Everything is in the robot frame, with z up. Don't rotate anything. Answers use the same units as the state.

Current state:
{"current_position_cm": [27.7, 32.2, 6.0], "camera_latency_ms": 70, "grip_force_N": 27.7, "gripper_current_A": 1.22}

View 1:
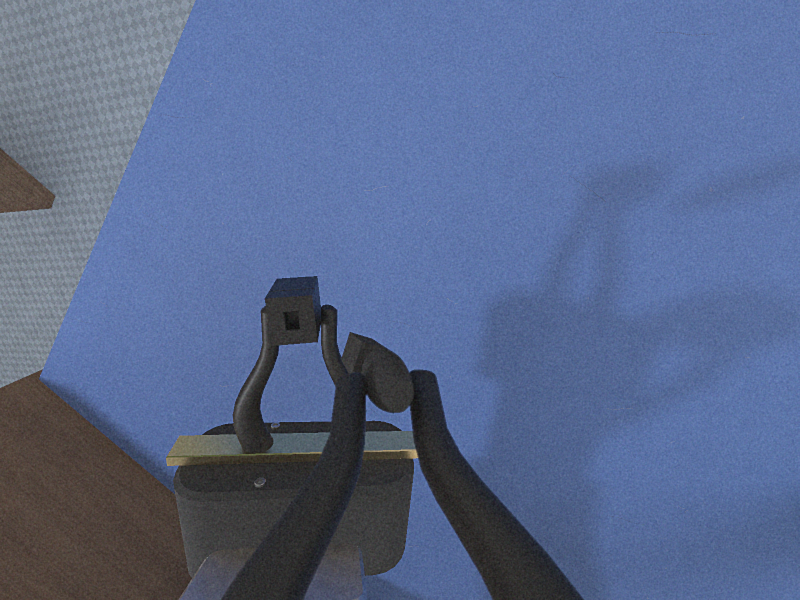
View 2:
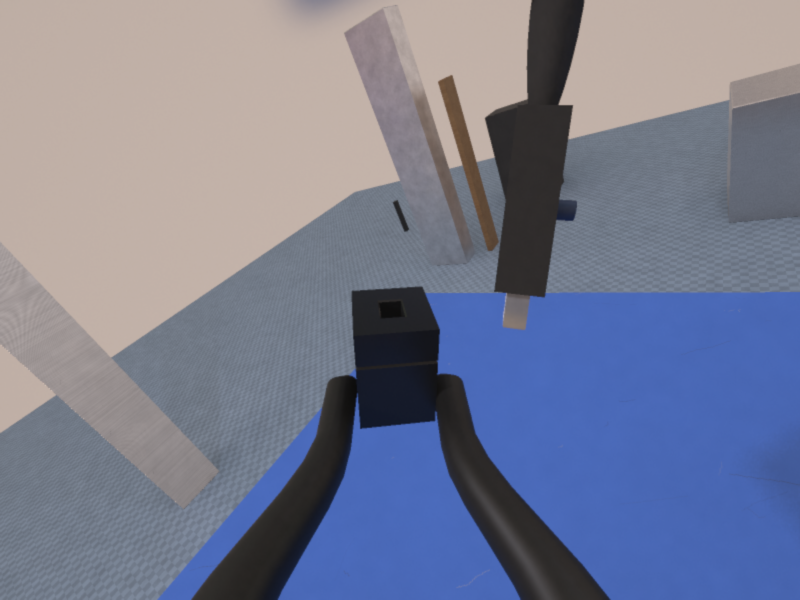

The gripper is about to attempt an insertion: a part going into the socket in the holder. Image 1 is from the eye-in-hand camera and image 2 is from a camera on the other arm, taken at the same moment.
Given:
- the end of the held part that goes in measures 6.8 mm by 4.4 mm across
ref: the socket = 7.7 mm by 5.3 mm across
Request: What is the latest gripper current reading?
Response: 1.22 A

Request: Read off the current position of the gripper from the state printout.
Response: [27.7, 32.2, 6.0]

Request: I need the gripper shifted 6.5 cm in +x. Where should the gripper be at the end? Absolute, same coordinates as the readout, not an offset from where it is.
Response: [34.2, 32.2, 6.0]
